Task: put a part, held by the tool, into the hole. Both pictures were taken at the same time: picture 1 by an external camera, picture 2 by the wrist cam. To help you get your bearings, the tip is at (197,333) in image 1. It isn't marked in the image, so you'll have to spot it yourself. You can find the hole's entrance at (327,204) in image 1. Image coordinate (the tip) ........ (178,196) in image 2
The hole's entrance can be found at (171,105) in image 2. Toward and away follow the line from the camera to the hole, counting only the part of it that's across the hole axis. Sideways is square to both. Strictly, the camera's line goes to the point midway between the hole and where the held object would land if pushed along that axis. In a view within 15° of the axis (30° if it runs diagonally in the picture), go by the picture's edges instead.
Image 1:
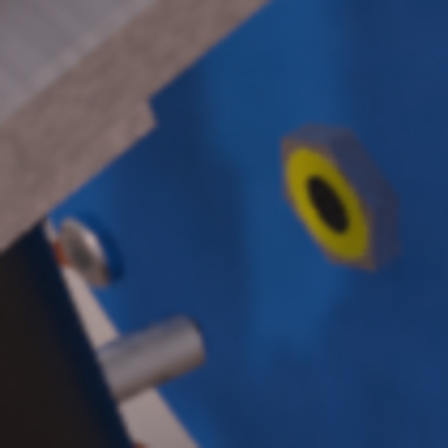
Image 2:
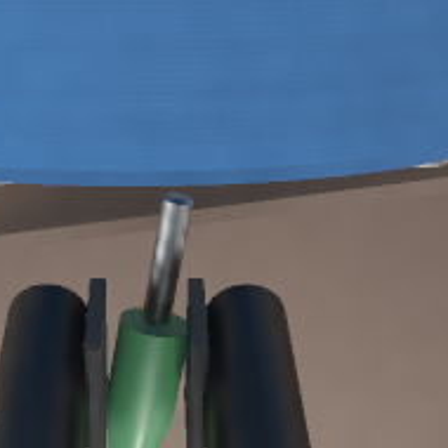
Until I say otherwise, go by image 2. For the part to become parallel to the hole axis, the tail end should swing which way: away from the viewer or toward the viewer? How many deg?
1° toward
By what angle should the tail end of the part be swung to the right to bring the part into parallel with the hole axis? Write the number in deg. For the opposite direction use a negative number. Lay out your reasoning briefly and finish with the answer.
Tip at (178,196)
30 mm back along its center line: (141,399)
If it were straight, that would be at (175,404)
The difference has a component of 34.8 px to the left
At about 7.1 px/mm, that's 34.8 / 7.1 = 4.9 mm
Its tail end leans asin(4.9 / 30) = 9° that way, so its tip points to the right
Answer: +9
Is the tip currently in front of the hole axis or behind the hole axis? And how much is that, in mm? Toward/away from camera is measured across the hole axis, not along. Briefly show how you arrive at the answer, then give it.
Image 2: tip at (178,196), hole at (171,105)
Image 1: tip at (197,333), hole at (327,204)
Let g be the gap along the axis, d the offset away from image 2's camera, and s the offset to the right in image 2
s ≈ 1.0 mm
In image 2 it looks 11.5 mm out along the axis: 0.98 g - 0.18 d = 11.5
In image 1 it looks 2.8 mm across the axis (down is positive): 0.65 d + 0.76 s = 2.8
Solving: g = 12.3 mm, d = 3.1 mm
Answer: 3.1 mm behind
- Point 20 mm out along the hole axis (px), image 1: (89,350)
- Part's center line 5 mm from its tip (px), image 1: (130,365)
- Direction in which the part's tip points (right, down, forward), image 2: [0.15, -0.90, -0.42]
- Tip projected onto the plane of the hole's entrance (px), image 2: (180,100)
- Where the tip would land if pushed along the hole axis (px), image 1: (340,245)
